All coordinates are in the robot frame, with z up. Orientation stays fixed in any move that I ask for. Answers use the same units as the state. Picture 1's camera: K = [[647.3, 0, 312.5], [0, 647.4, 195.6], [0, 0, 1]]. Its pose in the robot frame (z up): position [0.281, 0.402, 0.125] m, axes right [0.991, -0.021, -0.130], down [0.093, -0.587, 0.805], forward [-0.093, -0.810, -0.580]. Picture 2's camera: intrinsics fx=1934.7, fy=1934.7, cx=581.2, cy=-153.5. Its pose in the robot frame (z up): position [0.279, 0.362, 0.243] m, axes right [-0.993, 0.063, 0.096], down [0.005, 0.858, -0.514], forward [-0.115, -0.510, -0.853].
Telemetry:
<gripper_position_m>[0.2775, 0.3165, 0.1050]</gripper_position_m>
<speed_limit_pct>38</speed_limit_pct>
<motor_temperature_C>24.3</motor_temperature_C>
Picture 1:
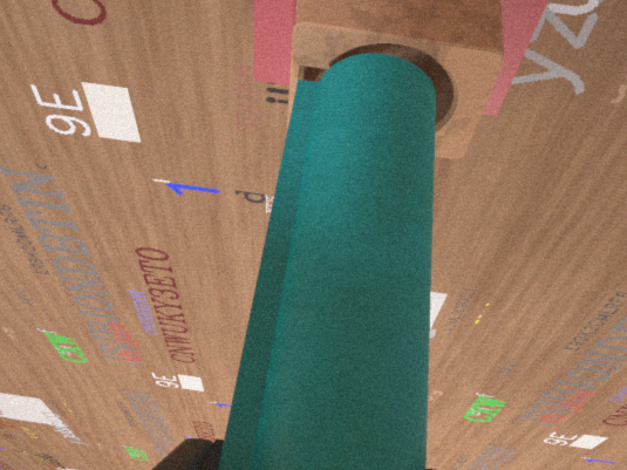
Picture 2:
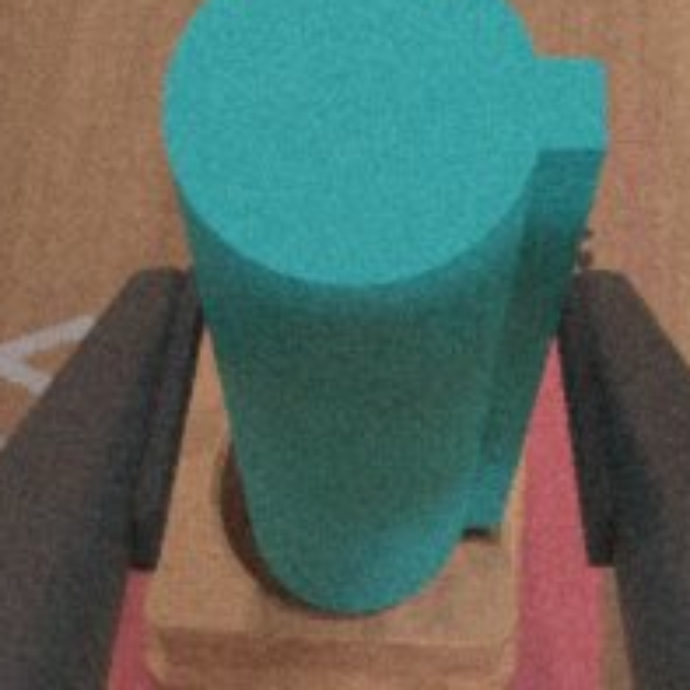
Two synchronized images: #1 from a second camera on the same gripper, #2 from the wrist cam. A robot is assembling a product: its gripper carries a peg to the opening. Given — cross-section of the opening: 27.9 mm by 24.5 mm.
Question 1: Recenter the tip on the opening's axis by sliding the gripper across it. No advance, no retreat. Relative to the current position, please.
[0.0018, -0.0020, 0.0000]
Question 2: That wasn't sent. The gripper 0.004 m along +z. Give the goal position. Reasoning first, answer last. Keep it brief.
Now at [0.2775, 0.3165, 0.1050]
Move by [0.0000, 0.0000, 0.0040]
x: 0.2775 + 0.0000 = 0.2775
y: 0.3165 + 0.0000 = 0.3165
z: 0.1050 + 0.0040 = 0.1090
Answer: [0.2775, 0.3165, 0.1090]
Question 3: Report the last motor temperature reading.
24.3 C
